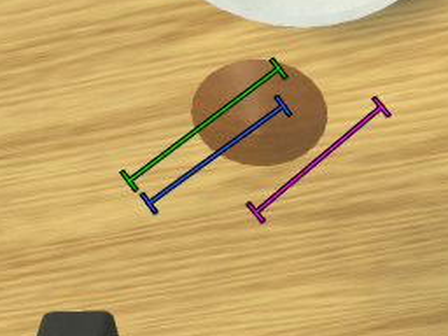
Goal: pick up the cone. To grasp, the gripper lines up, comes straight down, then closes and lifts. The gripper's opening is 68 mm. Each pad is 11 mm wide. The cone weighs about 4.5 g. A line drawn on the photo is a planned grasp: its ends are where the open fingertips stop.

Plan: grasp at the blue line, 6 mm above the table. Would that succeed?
No.
